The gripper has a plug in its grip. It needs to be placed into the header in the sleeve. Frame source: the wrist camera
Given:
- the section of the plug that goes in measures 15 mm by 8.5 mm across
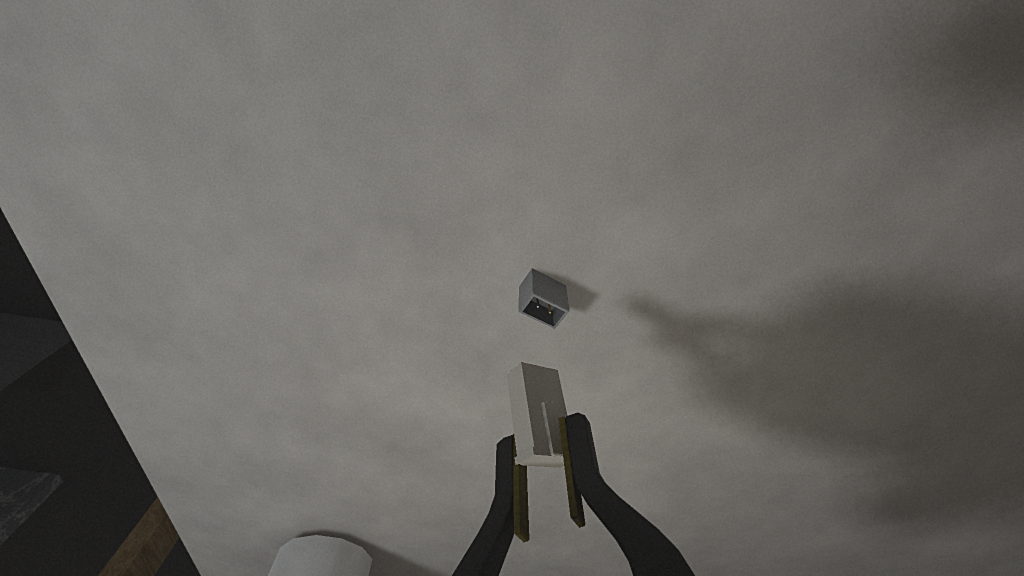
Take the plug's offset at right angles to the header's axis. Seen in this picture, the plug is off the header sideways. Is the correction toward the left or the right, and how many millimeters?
Toward the right, 5 mm

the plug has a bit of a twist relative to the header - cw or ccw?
cw

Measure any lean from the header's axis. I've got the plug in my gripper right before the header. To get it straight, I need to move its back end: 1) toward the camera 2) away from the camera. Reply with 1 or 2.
1

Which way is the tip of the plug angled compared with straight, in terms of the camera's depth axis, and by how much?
Toward the camera, 18.2°

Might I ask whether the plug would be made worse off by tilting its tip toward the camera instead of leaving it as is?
Yes

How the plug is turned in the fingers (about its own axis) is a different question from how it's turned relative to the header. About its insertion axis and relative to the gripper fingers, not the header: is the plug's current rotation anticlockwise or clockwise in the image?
anticlockwise

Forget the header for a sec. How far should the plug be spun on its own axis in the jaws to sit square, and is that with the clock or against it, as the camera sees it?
29.9 degrees with the clock

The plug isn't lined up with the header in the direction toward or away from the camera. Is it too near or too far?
Too near

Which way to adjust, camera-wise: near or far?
Far.

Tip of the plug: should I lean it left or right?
Right.
